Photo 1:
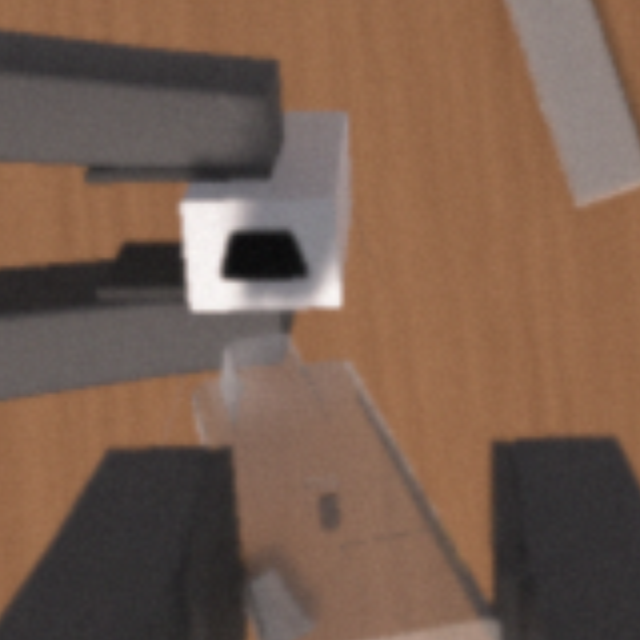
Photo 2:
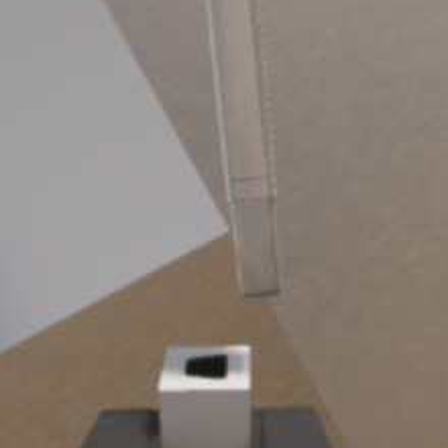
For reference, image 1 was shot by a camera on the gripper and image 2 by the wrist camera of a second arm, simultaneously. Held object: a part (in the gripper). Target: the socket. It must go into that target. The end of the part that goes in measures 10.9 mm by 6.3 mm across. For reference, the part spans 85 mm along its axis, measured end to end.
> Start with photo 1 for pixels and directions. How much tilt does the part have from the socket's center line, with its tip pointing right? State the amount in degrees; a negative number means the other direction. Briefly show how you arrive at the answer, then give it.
Tip at (260, 359)
50 mm back along its center line: (323, 509)
If it were straight, that would be at (218, 560)
The difference has a component of 90.6 px right
At about 10.33 px/mm, that's 90.6 / 10.33 = 8.8 mm
Its tail end leans asin(8.8 / 50) = 10° that way, so its tip points left
Answer: -10
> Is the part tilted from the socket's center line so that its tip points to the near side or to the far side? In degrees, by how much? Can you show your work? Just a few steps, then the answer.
Tip at (260, 359)
50 mm back along its center line: (323, 509)
If it were straight, that would be at (218, 560)
The difference has a component of 64.1 px to the near side
At about 8.97 px/mm, that's 64.1 / 8.97 = 7.1 mm
Its tail end leans asin(7.1 / 50) = 8° that way, so its tip points to the far side
Answer: far side, 8 degrees
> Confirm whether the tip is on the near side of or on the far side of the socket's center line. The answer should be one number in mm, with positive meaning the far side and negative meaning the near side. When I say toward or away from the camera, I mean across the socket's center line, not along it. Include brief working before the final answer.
Photo 1: tip at (260, 359), socket at (262, 255)
Photo 2: tip at (260, 294), socket at (206, 366)
Let g be the gap along the axis, d the offset away from photo 1's camera, and s the offset to the right in photo 1
s ≈ 2.5 mm
In photo 1 it looks 12.5 mm out along the axis: 0.35 g + 0.94 d - 0.02 s = 12.5
In photo 2 it looks 11.4 mm out along the axis: 0.93 g - 0.11 d + 0.35 s = 11.4
Solving: g = 12.4 mm, d = 8.8 mm
Answer: 8.8
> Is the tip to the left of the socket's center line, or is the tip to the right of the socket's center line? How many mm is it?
right, 2.5 mm
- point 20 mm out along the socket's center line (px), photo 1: (248, 313)
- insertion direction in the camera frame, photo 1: [-0.01, -0.44, 0.90]
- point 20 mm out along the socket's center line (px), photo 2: (202, 249)
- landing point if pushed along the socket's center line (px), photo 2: (261, 365)
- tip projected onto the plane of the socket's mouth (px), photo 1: (267, 322)
